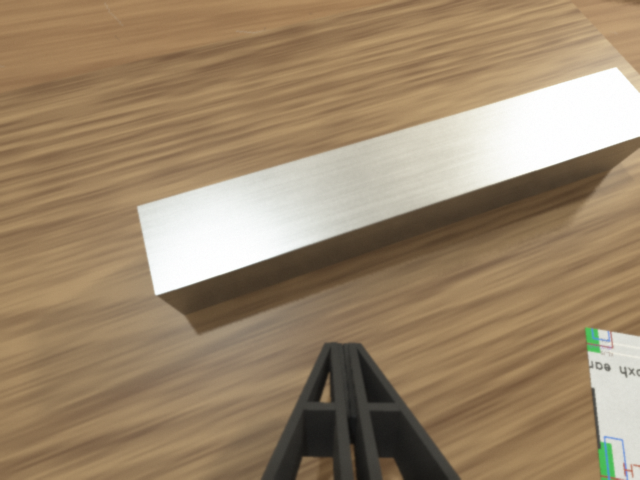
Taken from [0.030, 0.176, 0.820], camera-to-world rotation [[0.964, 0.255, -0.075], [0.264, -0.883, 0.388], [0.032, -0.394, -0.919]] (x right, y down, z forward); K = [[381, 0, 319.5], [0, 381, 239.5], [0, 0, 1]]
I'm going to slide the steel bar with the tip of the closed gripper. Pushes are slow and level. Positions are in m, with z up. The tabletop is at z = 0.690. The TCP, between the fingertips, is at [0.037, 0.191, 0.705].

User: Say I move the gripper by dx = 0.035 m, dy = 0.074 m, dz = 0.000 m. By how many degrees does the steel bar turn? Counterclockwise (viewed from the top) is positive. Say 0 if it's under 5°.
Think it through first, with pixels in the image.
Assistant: The push goes from [342, 355] to [485, 176].
In the image, it goes mostly up.
The center of mass is at [412, 184].
The push's line passes right of the center of mass.
Pushing up, right of the center of mass, turns it counterclockwise.
Answer: 7
